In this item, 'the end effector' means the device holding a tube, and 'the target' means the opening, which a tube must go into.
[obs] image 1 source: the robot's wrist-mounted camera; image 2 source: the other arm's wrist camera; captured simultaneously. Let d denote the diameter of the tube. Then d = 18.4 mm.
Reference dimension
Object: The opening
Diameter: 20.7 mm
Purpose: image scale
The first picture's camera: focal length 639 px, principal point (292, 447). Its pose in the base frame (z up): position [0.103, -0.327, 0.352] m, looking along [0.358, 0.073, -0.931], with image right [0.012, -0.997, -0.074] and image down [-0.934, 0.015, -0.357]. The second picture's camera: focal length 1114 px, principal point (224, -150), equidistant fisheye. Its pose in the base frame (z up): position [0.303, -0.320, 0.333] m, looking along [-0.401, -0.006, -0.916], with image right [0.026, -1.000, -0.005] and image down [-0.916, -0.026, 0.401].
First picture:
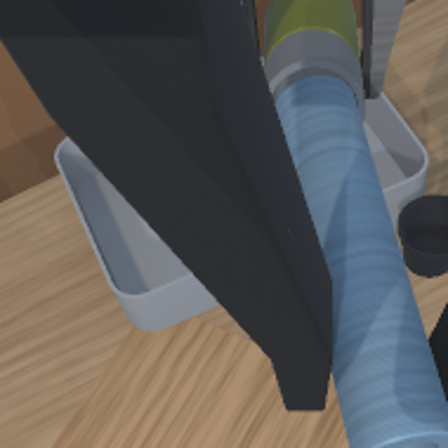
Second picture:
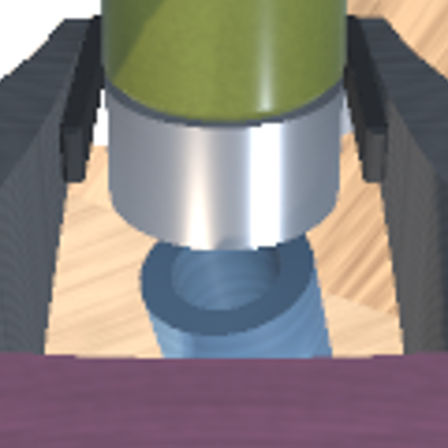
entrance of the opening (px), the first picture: (312, 114)
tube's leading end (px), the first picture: (313, 113)
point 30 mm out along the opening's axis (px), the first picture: (315, 197)
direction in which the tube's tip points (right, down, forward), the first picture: [-0.19, -0.92, 0.34]
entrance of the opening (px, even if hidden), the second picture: (224, 188)
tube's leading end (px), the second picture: (225, 268)
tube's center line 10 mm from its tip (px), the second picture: (241, 328)
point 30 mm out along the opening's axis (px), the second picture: (224, 405)
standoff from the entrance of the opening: 7.2 mm
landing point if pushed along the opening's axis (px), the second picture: (225, 209)
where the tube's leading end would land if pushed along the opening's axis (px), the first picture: (313, 95)
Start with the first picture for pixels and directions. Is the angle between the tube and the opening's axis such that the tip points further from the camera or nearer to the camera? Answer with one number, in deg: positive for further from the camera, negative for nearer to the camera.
-13.0
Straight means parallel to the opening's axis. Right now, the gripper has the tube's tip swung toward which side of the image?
Left
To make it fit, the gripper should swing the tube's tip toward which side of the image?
Right
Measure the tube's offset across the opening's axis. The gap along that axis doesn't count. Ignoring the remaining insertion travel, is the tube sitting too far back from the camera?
No.
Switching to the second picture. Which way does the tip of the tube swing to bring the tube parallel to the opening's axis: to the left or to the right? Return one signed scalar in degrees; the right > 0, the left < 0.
10.0
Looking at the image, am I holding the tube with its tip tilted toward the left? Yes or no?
Yes
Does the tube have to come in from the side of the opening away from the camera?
No
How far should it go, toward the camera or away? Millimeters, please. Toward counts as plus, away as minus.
-4.3 mm
